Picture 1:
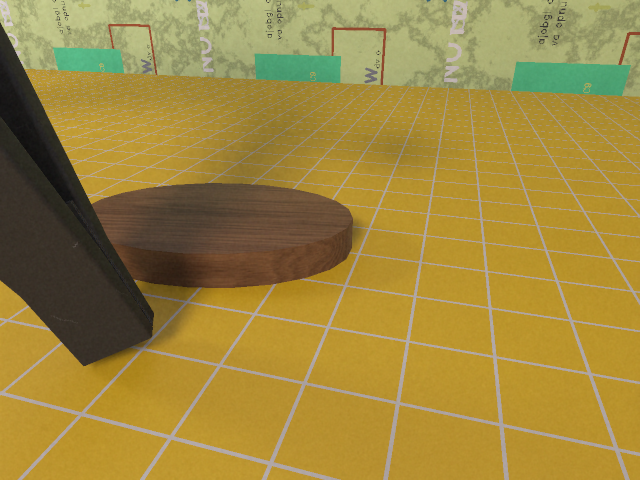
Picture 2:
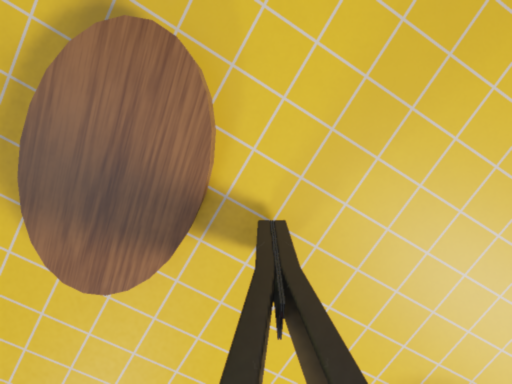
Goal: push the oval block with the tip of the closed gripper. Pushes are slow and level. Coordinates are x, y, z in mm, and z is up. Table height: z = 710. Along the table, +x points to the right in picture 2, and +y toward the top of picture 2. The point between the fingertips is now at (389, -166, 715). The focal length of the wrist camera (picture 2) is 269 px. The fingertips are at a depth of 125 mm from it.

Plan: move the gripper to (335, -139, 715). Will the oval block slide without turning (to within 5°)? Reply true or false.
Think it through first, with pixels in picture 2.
The push goes from (271, 237) to (149, 181).
In picture 2, it goes mostly left.
The center of mass is at (122, 169).
The push's line passes through the center of mass.
Pushing left, through the center of mass, slides it with almost no turn.
Answer: true

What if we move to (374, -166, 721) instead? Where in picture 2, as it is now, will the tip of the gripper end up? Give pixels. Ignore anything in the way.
(239, 244)

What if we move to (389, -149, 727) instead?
(274, 210)

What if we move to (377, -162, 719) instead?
(246, 233)
